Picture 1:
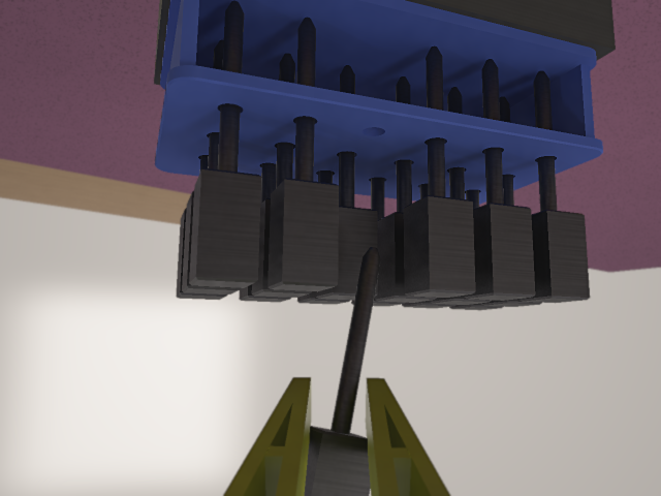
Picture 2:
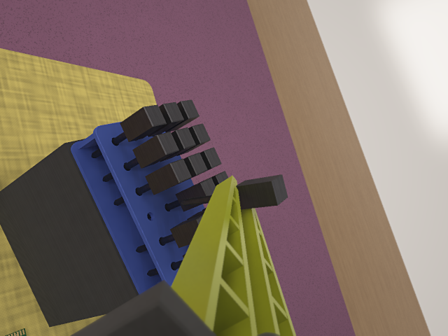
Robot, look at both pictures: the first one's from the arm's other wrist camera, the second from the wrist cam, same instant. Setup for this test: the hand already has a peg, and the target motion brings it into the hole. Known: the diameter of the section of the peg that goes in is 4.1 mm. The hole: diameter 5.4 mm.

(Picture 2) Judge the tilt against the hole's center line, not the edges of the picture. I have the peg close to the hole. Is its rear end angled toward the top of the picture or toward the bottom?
Bottom
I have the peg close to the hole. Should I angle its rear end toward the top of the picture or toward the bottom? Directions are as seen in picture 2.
Top
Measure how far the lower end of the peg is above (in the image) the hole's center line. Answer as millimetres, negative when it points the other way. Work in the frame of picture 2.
0.0
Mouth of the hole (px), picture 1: (373, 131)
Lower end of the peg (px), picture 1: (373, 248)
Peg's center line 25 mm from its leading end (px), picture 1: (353, 360)
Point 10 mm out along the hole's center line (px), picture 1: (373, 173)
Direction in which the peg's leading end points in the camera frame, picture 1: [0.19, -0.95, 0.26]
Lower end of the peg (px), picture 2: (182, 202)
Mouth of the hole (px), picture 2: (150, 216)
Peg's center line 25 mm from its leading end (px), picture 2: (218, 198)
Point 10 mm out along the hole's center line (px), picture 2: (161, 211)
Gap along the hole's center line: 27.2 mm
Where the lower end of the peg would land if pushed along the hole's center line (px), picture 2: (150, 216)
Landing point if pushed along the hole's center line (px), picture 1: (373, 131)
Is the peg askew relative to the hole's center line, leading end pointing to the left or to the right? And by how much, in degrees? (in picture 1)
Right, 10 deg
